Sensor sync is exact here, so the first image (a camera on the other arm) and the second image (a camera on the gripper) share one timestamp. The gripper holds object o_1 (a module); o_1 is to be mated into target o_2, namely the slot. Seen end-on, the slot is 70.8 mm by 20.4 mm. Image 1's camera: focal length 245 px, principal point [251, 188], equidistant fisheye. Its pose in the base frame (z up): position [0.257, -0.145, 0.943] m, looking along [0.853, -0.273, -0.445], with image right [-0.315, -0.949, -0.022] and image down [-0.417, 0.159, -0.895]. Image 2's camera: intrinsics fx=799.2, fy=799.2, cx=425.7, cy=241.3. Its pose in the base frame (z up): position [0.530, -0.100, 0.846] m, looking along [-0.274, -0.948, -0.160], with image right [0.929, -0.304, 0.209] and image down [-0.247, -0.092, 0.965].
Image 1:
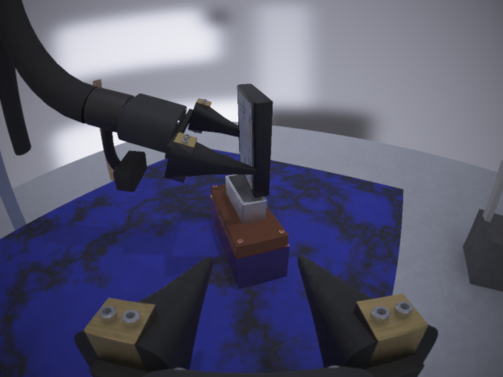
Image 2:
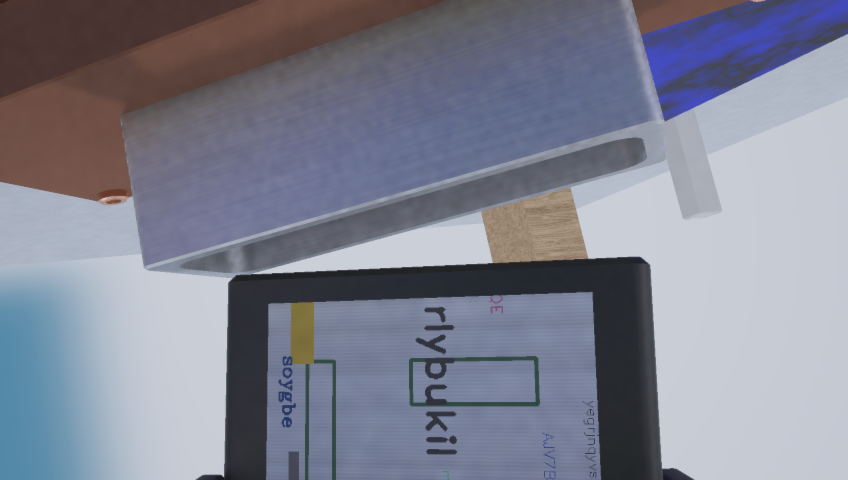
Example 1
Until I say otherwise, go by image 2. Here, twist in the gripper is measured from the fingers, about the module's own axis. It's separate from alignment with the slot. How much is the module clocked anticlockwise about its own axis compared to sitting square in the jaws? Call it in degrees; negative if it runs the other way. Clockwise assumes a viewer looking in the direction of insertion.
14
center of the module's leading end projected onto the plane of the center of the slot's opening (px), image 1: [253, 185]

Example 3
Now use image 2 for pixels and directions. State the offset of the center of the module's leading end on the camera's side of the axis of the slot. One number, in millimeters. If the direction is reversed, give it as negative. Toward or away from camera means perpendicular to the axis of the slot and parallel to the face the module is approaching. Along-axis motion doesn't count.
-10.7

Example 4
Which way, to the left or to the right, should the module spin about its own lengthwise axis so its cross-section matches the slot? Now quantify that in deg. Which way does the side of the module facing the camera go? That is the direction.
3° left
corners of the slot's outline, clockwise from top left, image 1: [227, 176], [243, 174], [263, 199], [244, 203]
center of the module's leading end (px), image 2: [434, 271]

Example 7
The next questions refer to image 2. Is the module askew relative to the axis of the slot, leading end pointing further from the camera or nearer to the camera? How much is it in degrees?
1° nearer

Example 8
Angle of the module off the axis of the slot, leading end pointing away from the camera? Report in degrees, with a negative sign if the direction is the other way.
-1
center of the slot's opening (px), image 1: [243, 186]

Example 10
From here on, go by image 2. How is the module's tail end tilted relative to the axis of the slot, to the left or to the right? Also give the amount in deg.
11° left

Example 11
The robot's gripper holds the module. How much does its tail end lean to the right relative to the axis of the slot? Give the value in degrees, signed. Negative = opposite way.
-11
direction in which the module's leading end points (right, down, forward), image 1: [0.00, 0.79, 0.61]
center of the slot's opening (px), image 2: [407, 214]
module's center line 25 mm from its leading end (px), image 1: [253, 160]
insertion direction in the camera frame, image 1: [0.02, 0.90, 0.45]
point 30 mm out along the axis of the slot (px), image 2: [450, 415]
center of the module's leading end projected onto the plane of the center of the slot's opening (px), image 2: [424, 224]
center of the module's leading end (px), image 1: [253, 179]

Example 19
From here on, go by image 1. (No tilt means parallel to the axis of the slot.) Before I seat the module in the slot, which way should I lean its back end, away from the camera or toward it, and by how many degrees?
Away from the camera, by 11 degrees.

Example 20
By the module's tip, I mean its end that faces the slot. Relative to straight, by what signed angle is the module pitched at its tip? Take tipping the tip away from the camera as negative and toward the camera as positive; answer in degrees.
-11°
